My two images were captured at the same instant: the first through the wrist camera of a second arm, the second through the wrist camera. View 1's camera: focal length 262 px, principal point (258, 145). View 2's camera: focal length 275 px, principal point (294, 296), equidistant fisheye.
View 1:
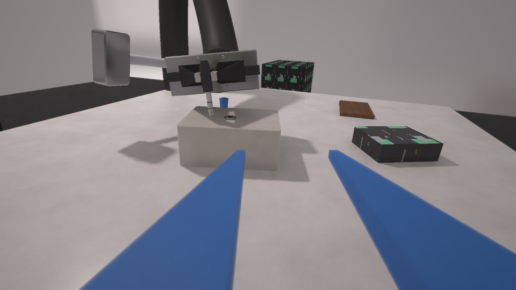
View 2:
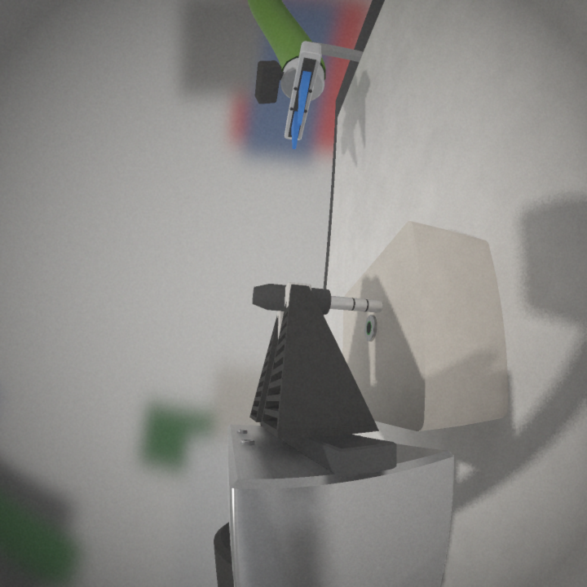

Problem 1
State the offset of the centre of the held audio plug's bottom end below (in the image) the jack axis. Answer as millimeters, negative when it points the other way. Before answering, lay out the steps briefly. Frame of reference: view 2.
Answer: Tip at (381, 306), jack at (368, 328)
Gap along the axis ≈ 1.8 mm
Pushed straight in, it lands at (384, 307)
Its miss has a component of 22.1 px toward the top of the picture
Scale that way ≈ 1.82 px/mm
Offset = 22.1 / 1.82 = 12.1 mm
So: -12.1
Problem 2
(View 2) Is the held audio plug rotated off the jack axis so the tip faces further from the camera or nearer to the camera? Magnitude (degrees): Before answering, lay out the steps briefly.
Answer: If it were straight, the held audio plug would be seen about 67° from end-on
It's seen about 59° from end-on
Its rear end leans 67 - 59 = 8° nearer to the camera, so its tip points further from the camera
So: 8 degrees further
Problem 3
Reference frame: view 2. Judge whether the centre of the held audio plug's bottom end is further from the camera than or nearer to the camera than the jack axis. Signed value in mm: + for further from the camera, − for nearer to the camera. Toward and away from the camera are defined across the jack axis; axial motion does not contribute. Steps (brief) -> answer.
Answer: View 2: tip at (381, 306), jack at (368, 328)
View 1: tip at (211, 115), jack at (230, 116)
Let g be the gap along the axis, d the offset away from view 2's camera, and s the offset downward in view 2
s ≈ -12.1 mm
In view 2 it looks -5.5 mm out along the axis: 0.93 g + 0.36 d + 0.01 s = -5.5
In view 1 it looks -22.7 mm across the axis (right is positive): 0.92 d + 0.39 s = -22.7
Solving: g = 1.8 mm, d = -19.5 mm
So: -19.5
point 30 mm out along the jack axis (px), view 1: (230, 92)
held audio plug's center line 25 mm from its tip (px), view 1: (208, 95)
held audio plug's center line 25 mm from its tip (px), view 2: (336, 302)
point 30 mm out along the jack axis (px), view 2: (318, 323)
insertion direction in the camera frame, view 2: [0.99, 0.10, 0.09]
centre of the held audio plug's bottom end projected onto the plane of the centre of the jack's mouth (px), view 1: (211, 117)
